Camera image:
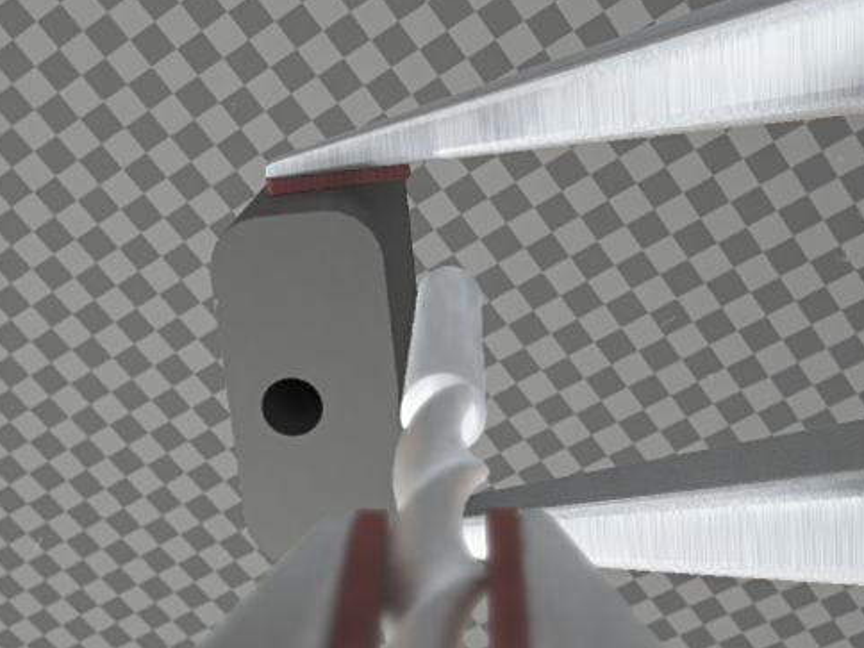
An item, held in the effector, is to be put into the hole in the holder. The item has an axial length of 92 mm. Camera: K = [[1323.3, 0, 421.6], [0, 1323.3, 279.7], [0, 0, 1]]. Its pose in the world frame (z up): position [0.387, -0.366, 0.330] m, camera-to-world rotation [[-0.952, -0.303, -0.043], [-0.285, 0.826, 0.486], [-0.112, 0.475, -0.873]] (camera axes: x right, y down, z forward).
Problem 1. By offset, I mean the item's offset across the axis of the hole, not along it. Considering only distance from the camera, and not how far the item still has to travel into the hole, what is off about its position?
It is too close to the camera
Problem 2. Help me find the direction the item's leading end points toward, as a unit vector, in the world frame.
[0.00, 0.27, -0.96]
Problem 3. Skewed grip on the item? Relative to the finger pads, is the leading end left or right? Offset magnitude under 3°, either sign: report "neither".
neither
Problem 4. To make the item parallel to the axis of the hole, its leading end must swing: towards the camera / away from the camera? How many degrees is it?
0.0°
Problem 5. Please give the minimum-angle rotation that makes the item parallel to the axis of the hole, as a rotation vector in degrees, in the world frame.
[0, 0, 0]
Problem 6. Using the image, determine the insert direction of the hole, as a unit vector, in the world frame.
[0.00, 0.27, -0.96]
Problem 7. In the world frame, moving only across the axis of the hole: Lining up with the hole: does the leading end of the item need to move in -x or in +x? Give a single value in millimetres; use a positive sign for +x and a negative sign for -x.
13
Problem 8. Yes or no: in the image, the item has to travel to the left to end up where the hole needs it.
Yes
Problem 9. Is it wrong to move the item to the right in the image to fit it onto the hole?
Yes
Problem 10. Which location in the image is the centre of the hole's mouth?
(292, 407)
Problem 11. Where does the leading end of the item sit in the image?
(449, 295)
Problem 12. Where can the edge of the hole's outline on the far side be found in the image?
(285, 435)
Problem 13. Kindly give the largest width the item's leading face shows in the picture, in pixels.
50 px
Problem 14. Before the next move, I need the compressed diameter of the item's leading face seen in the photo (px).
48 px
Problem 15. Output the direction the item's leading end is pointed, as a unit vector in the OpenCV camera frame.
[0.03, -0.24, 0.97]
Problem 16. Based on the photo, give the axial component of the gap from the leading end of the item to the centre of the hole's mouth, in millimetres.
2 mm
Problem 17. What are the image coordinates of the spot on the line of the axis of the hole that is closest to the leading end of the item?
(289, 413)
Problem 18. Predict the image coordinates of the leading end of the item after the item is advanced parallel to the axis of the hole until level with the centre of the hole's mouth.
(449, 289)
